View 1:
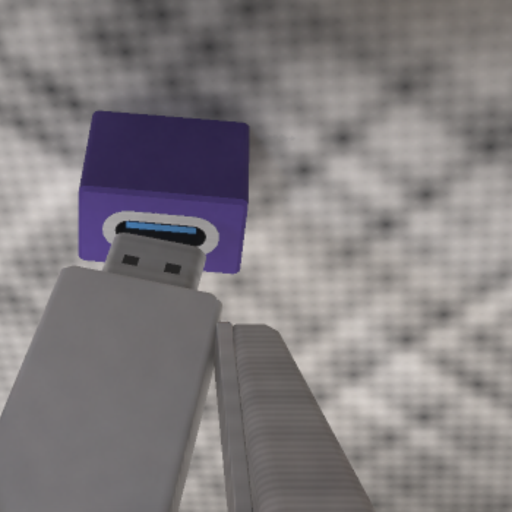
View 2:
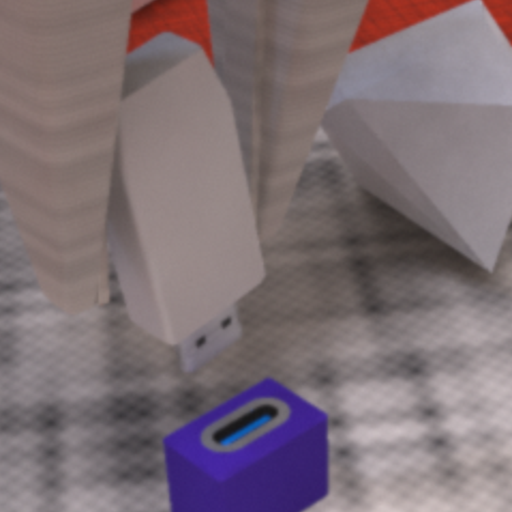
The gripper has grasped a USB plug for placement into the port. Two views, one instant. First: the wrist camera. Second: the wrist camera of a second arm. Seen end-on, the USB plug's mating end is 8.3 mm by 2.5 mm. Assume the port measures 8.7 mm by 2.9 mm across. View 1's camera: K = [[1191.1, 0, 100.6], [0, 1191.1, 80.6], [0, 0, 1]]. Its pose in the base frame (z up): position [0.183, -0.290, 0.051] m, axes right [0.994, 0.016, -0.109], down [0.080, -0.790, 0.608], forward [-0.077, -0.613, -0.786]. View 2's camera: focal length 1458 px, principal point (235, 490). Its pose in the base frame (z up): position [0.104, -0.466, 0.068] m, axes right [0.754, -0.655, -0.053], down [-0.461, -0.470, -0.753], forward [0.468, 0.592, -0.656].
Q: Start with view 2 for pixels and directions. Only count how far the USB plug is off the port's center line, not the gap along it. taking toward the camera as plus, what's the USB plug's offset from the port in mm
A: -4.2 mm
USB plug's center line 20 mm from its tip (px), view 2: (173, 197)
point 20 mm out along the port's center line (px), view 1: (143, 407)
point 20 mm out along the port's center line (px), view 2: (235, 265)
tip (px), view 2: (211, 350)

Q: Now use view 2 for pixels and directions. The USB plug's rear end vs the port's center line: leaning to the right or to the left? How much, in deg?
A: 7.1° left

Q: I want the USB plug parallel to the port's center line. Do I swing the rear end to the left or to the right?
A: right

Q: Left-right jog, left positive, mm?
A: -3.1 mm

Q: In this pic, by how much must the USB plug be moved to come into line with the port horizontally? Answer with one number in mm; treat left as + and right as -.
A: -3.1 mm
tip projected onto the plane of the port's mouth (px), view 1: (165, 193)
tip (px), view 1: (160, 247)
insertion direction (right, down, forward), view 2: [0.05, 0.75, 0.66]

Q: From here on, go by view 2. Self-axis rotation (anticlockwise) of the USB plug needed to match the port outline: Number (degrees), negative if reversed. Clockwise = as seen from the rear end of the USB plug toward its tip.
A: -0.9

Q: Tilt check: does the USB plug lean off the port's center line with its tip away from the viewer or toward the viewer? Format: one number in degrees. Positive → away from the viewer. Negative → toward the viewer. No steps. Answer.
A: 5.6

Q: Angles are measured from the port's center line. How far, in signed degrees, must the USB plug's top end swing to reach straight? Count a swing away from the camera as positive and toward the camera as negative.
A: +5.6°
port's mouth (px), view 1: (160, 233)

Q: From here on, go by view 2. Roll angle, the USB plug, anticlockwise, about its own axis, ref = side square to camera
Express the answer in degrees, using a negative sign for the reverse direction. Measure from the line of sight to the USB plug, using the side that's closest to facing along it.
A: 32.7
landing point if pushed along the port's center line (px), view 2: (215, 402)
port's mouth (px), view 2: (245, 424)
